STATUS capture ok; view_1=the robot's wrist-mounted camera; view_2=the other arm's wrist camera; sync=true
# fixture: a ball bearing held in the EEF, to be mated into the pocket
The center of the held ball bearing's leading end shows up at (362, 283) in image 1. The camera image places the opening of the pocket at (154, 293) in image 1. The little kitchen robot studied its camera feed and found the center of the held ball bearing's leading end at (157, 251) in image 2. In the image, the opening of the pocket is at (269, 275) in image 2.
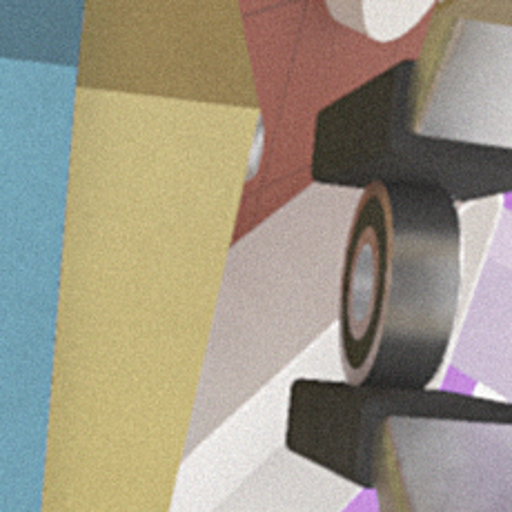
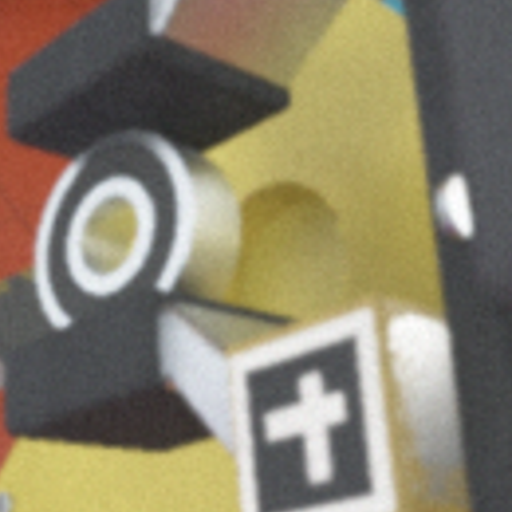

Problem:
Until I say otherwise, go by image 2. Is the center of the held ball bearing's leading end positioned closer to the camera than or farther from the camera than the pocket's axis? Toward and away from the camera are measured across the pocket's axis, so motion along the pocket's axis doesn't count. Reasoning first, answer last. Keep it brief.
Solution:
Image 2: leading end at (157, 251), pocket at (269, 275)
Image 1: leading end at (362, 283), pocket at (154, 293)
Let g be the gap along the axis, d the offset away from image 2's camera, and s the offset downward in image 2
s ≈ 1.2 mm
In image 2 it looks 13.5 mm out along the axis: 0.69 g + 0.72 d = 13.5
In image 1 it looks 25.4 mm out along the axis: 1.0 g - 0.08 d - 0.05 s = 25.4
Solving: g = 25.0 mm, d = -5.2 mm
Answer: Closer

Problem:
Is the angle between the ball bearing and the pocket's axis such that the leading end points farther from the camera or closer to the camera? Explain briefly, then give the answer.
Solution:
If it were straight, the ball bearing would be seen about 50° from end-on
It's seen about 46° from end-on
Its back end leans 50 - 46 = 4° closer to the camera, so its leading end points farther from the camera
Answer: Farther
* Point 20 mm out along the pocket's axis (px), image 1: (310, 308)
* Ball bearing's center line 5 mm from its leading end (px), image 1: (402, 287)
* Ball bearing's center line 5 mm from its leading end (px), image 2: (127, 241)
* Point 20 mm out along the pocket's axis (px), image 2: (163, 243)
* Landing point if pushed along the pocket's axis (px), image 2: (294, 292)
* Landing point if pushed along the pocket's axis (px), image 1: (160, 263)
